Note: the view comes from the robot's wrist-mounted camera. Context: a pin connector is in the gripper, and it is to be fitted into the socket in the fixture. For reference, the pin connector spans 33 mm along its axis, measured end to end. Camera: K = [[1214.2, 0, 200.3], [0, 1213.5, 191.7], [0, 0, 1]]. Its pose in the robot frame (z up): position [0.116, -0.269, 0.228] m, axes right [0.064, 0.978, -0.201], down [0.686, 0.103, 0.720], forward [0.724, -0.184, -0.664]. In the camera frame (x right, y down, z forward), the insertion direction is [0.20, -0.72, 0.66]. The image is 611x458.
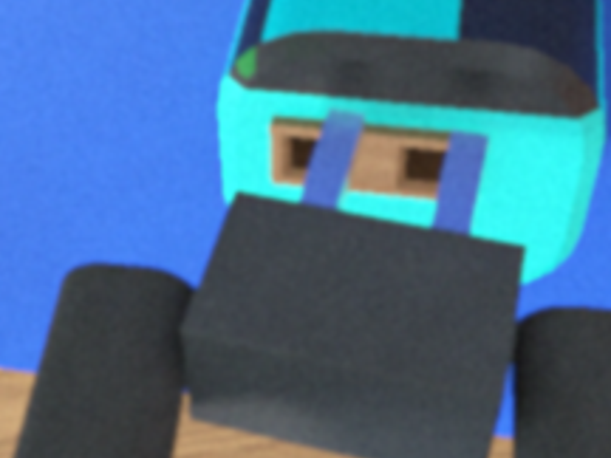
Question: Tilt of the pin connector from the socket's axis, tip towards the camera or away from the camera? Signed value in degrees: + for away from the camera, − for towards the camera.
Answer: 0

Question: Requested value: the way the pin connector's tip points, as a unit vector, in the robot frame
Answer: [0.00, 0.09, -1.00]

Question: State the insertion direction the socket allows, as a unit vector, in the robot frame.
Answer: [0.00, 0.00, -1.00]

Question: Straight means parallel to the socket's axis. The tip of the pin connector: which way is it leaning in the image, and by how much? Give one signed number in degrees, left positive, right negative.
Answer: -5°

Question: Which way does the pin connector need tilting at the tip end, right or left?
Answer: Left

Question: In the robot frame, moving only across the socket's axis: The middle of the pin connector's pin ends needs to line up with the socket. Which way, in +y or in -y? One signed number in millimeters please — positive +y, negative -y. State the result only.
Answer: -3.6

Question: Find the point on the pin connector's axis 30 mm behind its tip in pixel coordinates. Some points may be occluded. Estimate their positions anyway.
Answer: x=341, y=383

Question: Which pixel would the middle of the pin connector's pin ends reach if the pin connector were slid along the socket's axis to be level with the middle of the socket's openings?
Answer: x=408, y=119

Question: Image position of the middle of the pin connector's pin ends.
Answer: x=407, y=134

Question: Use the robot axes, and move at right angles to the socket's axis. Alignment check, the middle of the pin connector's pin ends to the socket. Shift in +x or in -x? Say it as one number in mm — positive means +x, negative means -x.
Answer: 6.9

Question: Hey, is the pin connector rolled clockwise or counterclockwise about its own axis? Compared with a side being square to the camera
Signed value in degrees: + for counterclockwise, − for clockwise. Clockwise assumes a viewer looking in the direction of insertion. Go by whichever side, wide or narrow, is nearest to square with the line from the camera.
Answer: 6

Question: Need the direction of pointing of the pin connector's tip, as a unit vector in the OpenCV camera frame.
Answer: [0.29, -0.71, 0.65]

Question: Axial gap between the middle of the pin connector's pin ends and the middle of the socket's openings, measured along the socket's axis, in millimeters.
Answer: 2.2 mm

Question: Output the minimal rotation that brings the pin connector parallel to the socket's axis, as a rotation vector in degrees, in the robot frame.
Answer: [-5, 0, 0]

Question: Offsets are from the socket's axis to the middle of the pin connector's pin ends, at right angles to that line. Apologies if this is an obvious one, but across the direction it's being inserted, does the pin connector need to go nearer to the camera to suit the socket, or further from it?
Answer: further

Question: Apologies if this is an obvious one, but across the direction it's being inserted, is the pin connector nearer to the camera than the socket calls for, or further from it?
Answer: nearer

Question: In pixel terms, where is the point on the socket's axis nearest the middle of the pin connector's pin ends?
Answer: x=367, y=179

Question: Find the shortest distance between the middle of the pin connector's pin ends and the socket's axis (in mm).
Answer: 7.8 mm
